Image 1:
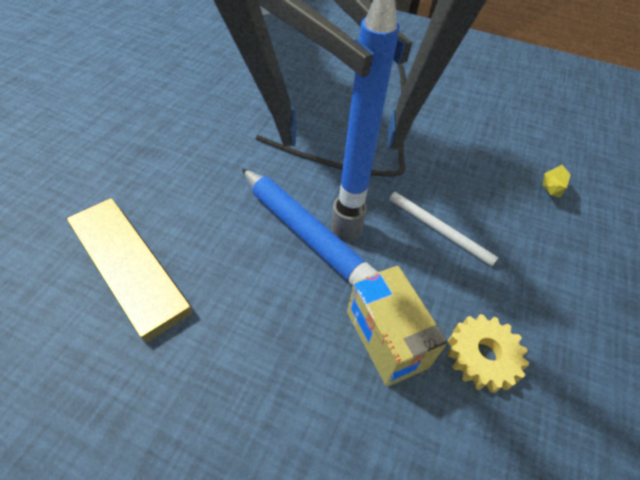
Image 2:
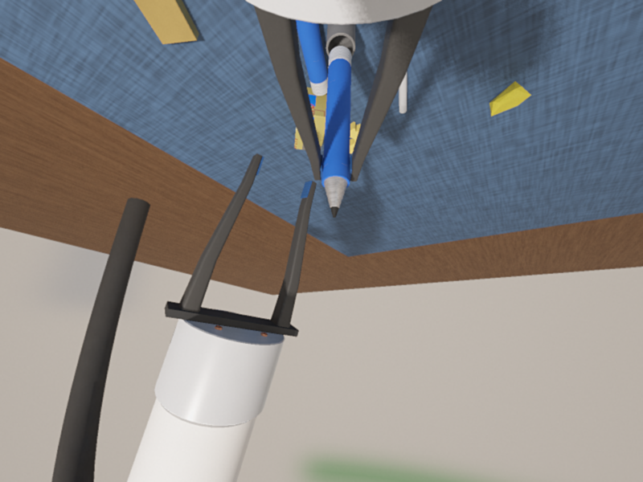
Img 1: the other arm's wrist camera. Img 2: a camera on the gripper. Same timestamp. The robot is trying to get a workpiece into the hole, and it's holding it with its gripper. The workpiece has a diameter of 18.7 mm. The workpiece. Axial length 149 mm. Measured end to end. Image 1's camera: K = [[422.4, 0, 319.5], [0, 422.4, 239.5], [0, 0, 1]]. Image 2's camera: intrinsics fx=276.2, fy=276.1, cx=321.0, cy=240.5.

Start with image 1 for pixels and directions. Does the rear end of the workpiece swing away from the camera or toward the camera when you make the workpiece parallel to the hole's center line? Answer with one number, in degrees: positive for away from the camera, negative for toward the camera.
0
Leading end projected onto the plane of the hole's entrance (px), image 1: (350, 207)
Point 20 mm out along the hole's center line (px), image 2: (339, 65)
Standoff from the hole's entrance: 9 mm
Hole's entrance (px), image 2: (340, 48)
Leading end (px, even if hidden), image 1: (352, 199)
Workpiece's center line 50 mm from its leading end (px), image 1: (361, 144)
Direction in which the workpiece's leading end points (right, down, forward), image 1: [-0.05, 0.61, 0.79]
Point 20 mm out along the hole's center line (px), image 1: (353, 187)
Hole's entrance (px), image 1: (350, 206)
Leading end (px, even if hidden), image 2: (340, 56)
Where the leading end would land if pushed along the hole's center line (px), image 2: (340, 49)

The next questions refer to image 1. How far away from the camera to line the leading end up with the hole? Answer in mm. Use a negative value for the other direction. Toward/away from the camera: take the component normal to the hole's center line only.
1
